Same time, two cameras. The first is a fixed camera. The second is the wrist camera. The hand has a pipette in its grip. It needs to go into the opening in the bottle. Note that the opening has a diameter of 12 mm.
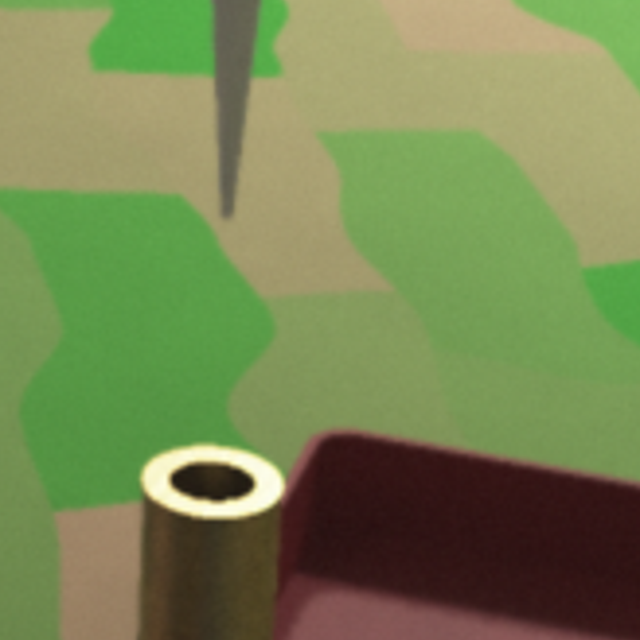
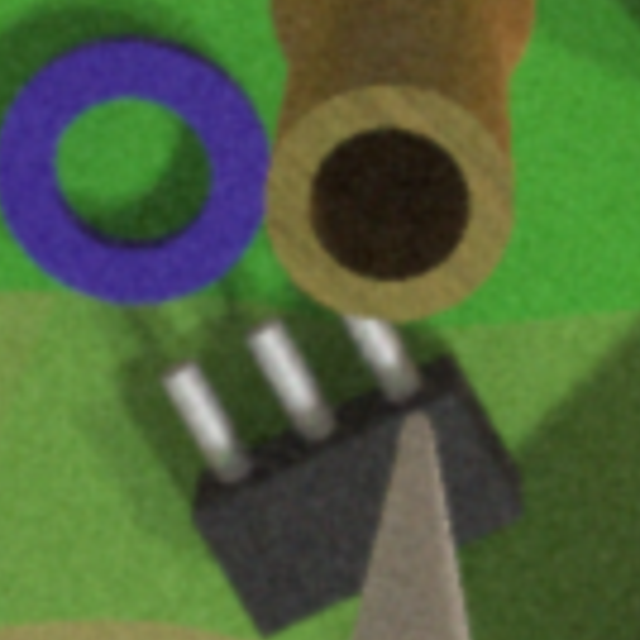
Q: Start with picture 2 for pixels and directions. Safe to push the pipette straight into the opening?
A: Not yet. Shift the pipette 2.6 mm to the left. Then slide it straight in.
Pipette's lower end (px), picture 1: (226,217)
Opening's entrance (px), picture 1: (212,481)
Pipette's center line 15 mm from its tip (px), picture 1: (231,108)
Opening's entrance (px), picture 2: (389,205)
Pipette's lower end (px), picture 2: (417,425)
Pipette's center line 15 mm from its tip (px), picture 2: (414,530)
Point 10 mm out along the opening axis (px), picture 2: (386,252)
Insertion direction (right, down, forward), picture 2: [0.00, -0.31, 0.95]
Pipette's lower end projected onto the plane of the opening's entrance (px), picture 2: (423,224)
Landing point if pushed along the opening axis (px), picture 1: (214,470)
